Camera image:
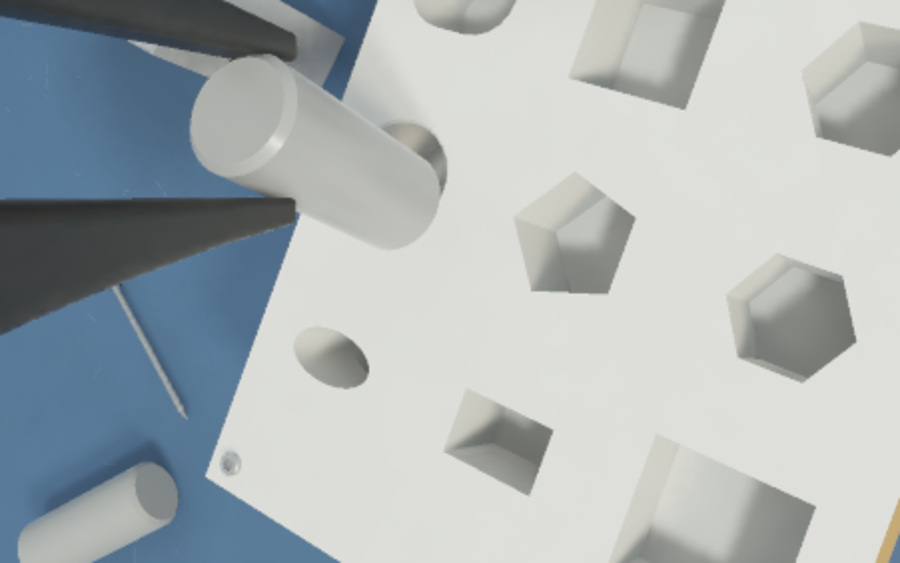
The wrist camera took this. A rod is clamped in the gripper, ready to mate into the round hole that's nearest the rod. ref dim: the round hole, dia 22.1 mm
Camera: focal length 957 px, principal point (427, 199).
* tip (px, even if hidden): (397, 202)
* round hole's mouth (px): (397, 174)
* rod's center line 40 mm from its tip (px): (272, 130)
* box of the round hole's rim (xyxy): [351, 122, 445, 227]
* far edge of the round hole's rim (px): (354, 160)
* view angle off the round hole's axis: 31 degrees
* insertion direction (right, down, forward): [0.46, 0.15, 0.87]
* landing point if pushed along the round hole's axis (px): (436, 214)
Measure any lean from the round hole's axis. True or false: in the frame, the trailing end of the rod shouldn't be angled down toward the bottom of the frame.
False
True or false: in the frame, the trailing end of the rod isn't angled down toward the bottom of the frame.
True
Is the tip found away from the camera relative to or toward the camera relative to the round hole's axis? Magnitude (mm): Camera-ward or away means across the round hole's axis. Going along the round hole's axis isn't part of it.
toward, 11.6 mm
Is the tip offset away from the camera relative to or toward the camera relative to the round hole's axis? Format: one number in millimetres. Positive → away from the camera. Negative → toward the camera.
-11.6
